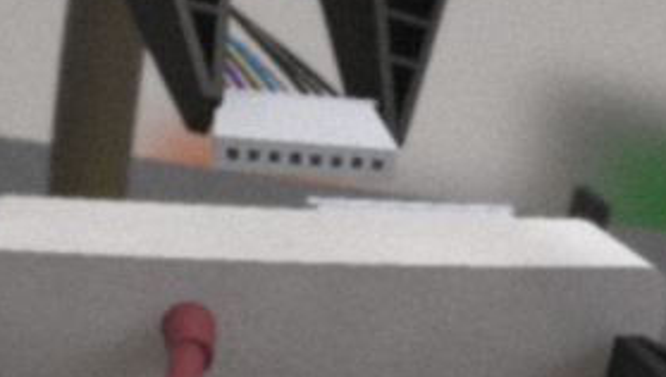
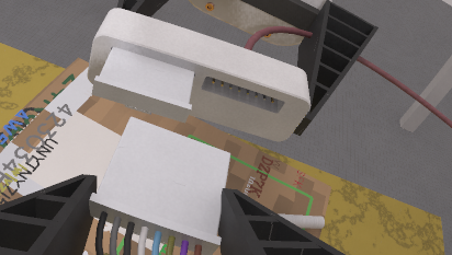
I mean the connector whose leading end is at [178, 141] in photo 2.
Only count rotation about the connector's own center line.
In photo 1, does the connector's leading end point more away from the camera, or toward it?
toward

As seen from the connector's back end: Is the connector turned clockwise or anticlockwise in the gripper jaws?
clockwise

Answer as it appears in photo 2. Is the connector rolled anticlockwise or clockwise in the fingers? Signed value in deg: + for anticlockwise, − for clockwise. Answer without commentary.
-11

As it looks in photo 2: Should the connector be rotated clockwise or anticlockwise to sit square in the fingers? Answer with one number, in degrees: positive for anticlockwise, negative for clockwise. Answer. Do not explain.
11

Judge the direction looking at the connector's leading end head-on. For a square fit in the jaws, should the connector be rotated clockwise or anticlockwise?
clockwise
